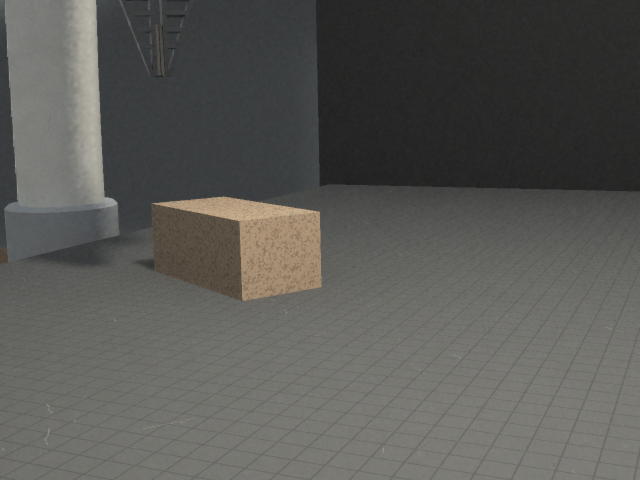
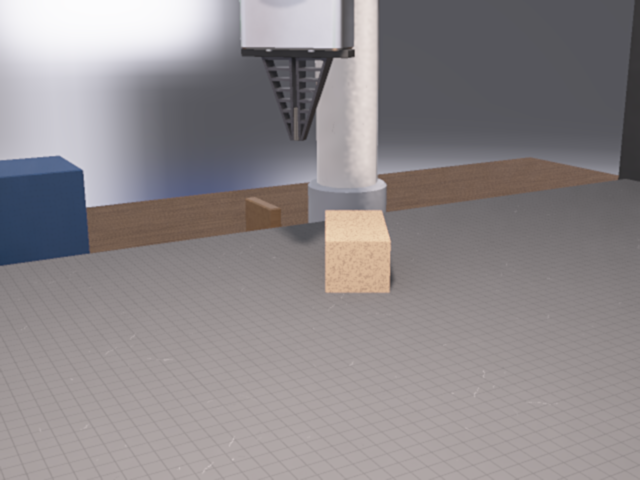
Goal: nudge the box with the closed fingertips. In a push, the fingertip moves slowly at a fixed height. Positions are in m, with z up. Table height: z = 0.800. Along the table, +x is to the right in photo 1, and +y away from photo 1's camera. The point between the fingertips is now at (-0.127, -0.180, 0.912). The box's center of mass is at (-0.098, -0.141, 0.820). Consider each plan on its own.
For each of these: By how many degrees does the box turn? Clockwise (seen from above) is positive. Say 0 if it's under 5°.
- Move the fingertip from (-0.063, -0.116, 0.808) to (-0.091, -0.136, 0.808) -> 0
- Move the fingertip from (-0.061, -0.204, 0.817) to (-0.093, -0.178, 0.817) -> 17
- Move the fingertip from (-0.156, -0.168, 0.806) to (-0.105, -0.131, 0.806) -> 32
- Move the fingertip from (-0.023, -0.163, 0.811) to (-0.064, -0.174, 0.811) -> 22
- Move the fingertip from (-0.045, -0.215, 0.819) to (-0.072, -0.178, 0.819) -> 0
